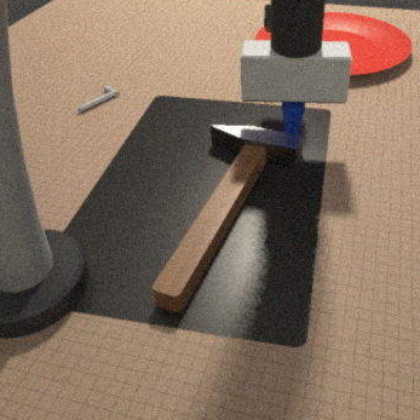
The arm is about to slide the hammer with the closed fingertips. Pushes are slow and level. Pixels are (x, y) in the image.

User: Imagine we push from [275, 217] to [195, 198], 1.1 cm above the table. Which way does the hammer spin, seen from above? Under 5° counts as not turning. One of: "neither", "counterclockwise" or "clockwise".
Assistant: clockwise

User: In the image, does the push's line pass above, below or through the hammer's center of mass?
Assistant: Below it

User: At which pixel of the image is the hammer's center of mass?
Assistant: [258, 152]
